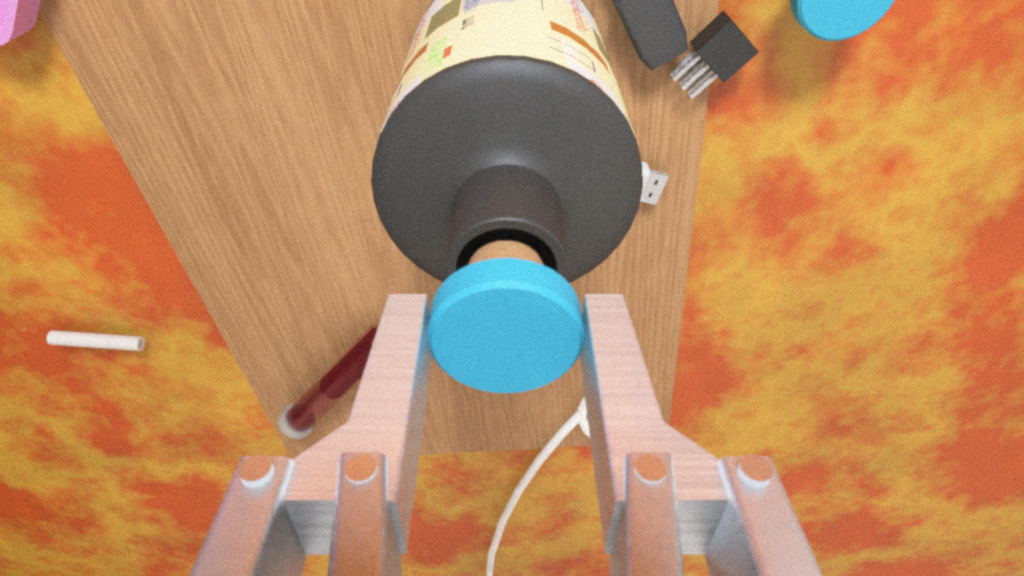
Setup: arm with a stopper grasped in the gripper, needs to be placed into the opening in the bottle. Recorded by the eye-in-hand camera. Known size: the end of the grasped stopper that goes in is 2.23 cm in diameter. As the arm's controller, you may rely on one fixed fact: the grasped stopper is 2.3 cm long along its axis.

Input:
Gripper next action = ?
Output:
It's lined up and straight, so slide it straight in.
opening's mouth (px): (506, 270)
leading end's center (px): (505, 271)
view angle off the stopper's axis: 38.4 degrees
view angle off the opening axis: 38.6 degrees
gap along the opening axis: 0.2 mm
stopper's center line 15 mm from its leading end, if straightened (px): (505, 316)
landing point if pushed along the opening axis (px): (505, 270)
